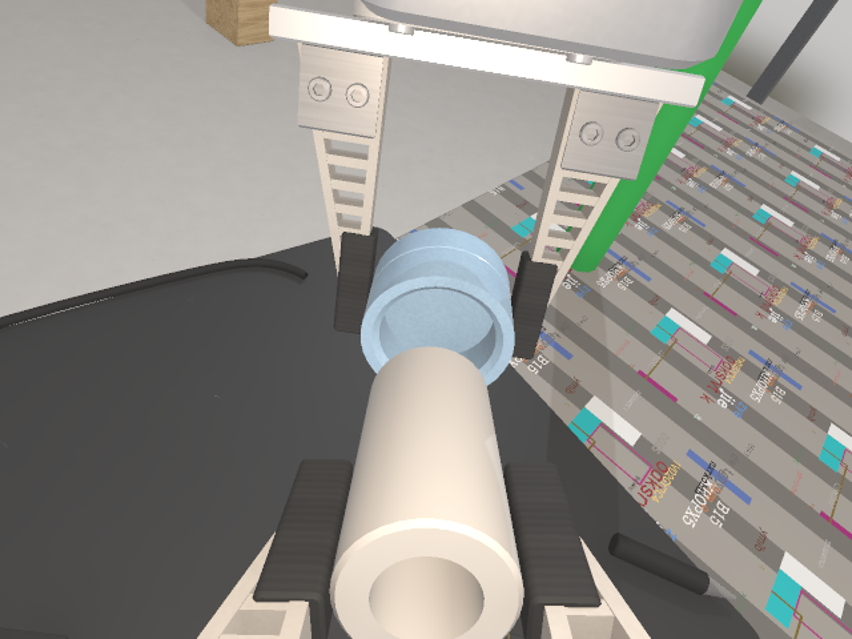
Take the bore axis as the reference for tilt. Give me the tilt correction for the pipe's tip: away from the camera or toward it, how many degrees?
Toward the camera, 14°
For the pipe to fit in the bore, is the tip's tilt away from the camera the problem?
Yes
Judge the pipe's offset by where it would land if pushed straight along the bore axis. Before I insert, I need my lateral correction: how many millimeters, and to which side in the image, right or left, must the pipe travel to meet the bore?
0.7 mm, right
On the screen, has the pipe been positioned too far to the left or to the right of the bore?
It has been positioned too far to the left.
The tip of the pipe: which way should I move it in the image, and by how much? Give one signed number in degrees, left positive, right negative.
-2°
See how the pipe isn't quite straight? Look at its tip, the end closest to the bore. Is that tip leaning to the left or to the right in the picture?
Left
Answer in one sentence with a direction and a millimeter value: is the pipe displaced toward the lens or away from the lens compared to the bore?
It is displaced 4.5 mm toward the lens.
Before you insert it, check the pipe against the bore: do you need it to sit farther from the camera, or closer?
Farther
